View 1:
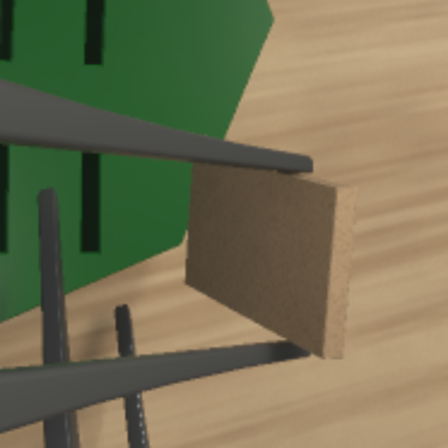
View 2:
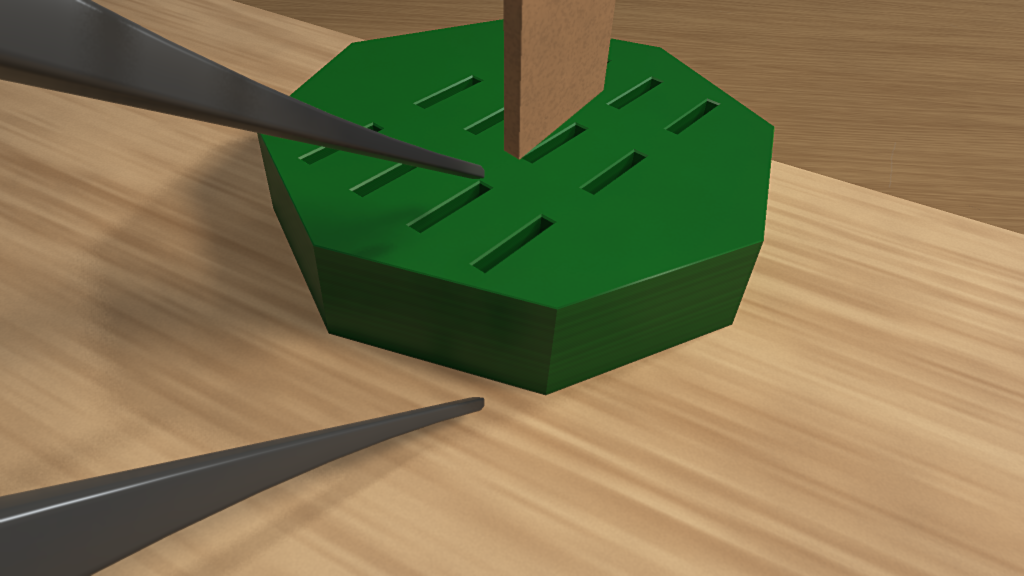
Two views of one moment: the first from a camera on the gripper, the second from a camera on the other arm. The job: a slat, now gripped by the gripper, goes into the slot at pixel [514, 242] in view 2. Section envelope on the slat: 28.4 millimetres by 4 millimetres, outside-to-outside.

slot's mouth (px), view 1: (90, 195)
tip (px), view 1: (196, 218)
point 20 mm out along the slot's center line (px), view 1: (107, 190)
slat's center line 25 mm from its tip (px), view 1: (246, 237)
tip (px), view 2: (555, 119)
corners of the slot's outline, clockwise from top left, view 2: (472, 263), (541, 215), (554, 221), (484, 271)
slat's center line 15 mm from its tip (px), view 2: (559, 59)
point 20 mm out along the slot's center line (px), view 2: (519, 179)
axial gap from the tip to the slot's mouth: 45.3 mm
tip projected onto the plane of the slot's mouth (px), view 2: (538, 279)
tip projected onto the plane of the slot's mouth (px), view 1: (144, 224)
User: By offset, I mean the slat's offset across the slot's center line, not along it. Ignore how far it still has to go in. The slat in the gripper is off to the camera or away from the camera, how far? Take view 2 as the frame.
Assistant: To the camera, 14.0 mm.
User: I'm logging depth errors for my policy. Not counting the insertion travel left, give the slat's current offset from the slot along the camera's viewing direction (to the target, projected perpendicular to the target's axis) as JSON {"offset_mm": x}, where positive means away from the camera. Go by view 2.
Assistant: {"offset_mm": -14.0}
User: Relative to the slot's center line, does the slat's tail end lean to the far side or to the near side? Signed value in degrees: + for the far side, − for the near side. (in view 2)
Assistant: -11.7
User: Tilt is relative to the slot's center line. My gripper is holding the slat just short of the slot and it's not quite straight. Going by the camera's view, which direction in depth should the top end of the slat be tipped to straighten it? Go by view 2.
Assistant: Away from the camera
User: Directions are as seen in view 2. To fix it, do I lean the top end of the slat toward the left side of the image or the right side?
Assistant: Right side
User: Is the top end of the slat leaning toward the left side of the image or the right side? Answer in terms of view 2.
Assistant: Left side
